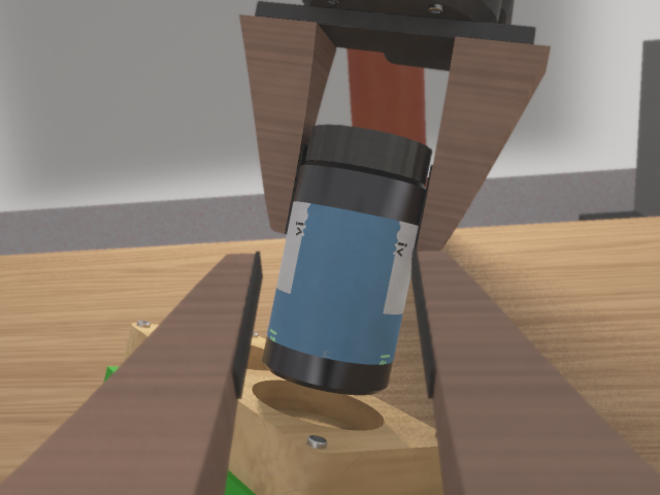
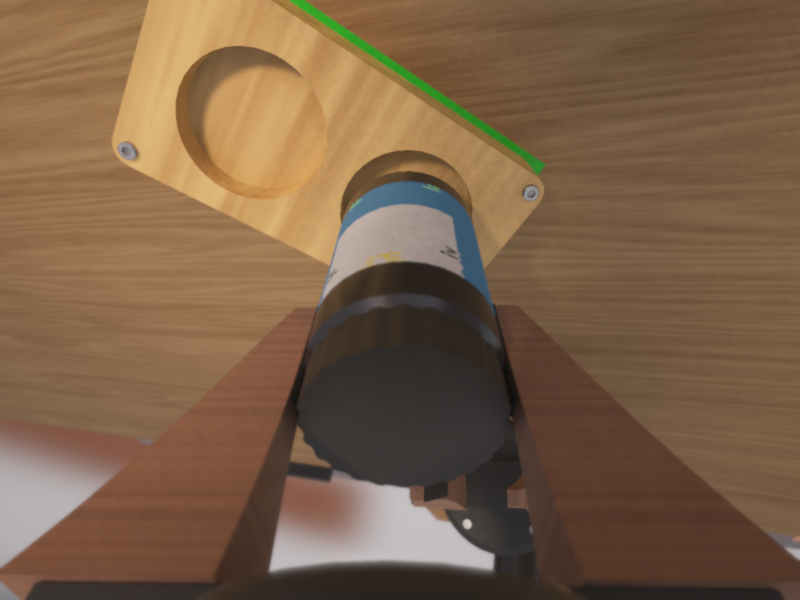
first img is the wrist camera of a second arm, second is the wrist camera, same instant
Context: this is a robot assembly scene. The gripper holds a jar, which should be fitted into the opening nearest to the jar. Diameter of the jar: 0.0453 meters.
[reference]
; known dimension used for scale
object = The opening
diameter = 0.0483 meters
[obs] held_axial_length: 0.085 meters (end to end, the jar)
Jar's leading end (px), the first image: [324, 376]
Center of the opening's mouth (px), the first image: [318, 403]
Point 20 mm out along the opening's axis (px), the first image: [331, 348]
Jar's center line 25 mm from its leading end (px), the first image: [338, 306]
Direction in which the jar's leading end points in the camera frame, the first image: [-0.20, 0.98, 0.02]
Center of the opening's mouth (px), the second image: [406, 216]
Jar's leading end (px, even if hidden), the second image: [407, 232]
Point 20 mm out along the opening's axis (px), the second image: [408, 241]
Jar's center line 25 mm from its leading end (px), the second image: [406, 269]
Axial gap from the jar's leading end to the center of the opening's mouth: 10.1 mm
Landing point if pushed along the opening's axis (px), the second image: [406, 219]
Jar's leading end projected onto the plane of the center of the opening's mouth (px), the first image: [317, 403]
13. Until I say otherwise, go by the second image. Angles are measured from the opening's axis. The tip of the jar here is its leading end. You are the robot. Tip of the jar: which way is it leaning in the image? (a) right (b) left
a
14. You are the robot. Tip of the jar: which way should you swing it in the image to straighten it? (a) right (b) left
b
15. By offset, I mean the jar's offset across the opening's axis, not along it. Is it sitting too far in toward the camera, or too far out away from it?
Too far out away from it
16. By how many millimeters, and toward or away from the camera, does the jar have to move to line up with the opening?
1.4 mm toward the camera.
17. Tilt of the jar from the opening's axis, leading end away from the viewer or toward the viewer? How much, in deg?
1 degree toward
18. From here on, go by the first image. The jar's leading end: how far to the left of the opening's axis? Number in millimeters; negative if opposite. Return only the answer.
0.4
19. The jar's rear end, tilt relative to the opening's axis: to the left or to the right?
Left
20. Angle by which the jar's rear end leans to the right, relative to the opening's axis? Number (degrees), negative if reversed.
-3
